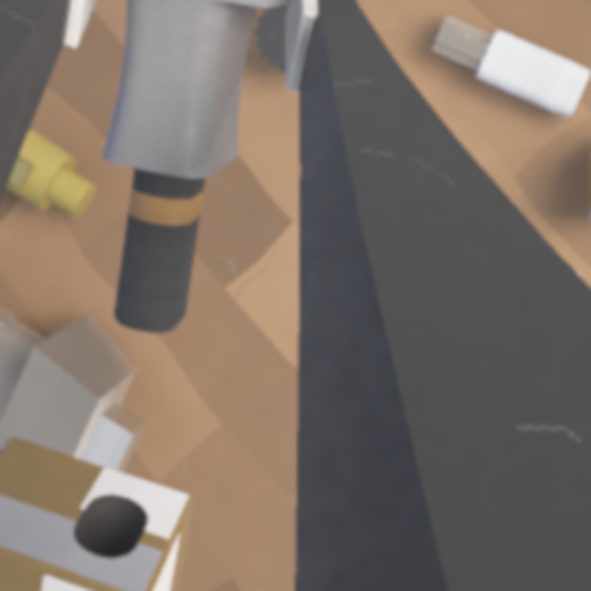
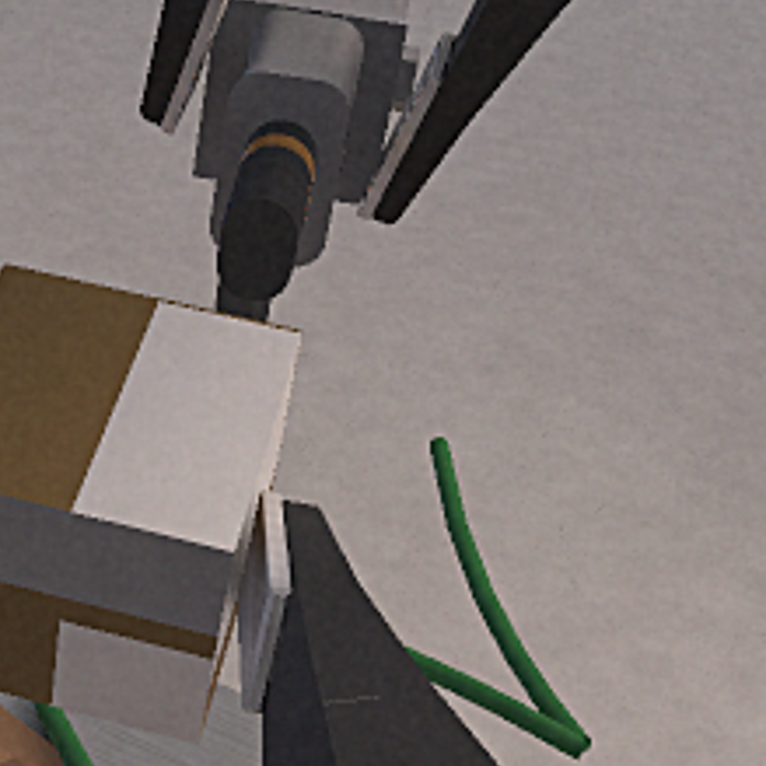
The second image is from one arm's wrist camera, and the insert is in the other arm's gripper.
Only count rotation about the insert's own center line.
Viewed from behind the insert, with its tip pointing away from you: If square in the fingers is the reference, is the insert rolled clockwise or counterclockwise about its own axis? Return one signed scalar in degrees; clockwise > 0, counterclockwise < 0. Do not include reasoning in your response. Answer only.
13.6

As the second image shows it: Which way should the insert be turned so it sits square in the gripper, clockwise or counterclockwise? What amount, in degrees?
Clockwise, 13.6°

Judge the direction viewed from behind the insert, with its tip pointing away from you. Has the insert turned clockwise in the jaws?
Yes

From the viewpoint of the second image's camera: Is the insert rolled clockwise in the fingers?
No
